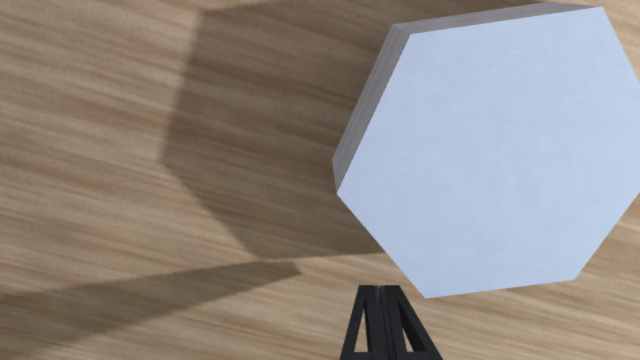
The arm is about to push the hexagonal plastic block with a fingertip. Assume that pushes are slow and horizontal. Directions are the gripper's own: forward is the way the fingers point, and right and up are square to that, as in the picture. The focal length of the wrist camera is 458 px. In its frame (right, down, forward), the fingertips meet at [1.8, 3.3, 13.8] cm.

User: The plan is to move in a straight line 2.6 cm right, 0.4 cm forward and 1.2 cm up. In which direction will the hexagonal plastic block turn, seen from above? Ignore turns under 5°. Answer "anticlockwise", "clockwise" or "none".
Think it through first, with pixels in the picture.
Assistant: The push goes from [378, 290] to [471, 255].
In the picture, it goes mostly right.
The center of mass is at [484, 154]. Projected to the push's height, it's at [489, 158].
The push's line passes below the center of mass.
Pushing right, below the center of mass, turns it counterclockwise.
Answer: anticlockwise
